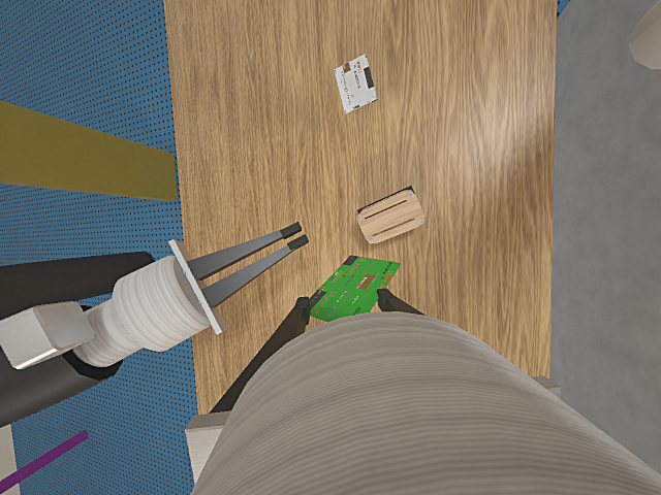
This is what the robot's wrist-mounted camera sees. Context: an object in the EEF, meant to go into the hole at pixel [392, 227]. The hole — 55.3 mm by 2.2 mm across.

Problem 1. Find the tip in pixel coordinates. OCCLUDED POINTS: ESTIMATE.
[374, 258]
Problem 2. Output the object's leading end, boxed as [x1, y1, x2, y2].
[351, 255, 400, 263]
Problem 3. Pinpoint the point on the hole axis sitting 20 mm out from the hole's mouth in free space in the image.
[392, 231]
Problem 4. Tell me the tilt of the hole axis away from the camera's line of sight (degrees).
12 deg
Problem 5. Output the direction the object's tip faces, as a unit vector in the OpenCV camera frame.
[0.55, -0.50, 0.67]
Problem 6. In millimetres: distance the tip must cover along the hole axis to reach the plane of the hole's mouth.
Can't tell exactly when looking along the axis: about 79 to 112 mm. A side view would settle it.
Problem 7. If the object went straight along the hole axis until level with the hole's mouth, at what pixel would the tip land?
[378, 237]
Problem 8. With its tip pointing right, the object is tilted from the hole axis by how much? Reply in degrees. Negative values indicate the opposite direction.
21
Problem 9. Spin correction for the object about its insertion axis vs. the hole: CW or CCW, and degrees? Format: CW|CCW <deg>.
CCW 19
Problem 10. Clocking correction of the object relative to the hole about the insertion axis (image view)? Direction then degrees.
CCW 19 deg
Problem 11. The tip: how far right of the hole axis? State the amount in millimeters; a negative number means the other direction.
-16.5
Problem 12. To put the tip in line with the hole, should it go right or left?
Right
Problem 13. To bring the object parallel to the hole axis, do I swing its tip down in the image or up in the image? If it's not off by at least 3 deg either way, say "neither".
Down
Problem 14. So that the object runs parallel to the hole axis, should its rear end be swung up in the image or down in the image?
Up
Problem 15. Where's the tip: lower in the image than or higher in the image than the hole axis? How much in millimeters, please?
Lower, 13.8 mm
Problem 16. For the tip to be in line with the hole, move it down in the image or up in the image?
Up
